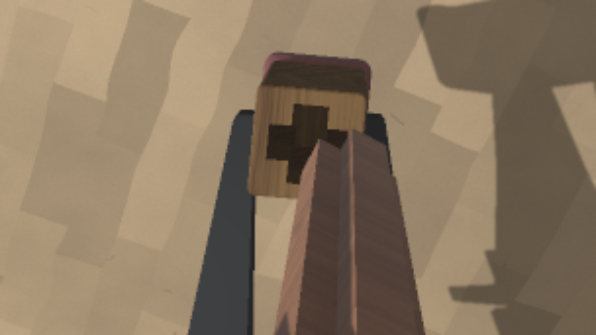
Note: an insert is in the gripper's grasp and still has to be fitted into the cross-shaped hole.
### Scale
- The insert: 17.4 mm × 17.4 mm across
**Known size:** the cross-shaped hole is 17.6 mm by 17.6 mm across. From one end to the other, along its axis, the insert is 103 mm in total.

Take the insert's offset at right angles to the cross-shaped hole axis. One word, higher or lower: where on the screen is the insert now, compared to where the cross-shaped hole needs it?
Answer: lower
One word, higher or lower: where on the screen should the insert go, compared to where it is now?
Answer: higher
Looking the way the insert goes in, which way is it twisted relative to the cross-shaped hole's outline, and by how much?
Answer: Clockwise, 21.9°
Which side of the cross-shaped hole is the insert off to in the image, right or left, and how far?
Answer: Right, 9.2 mm
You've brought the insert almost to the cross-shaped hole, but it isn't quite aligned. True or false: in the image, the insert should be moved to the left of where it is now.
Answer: True
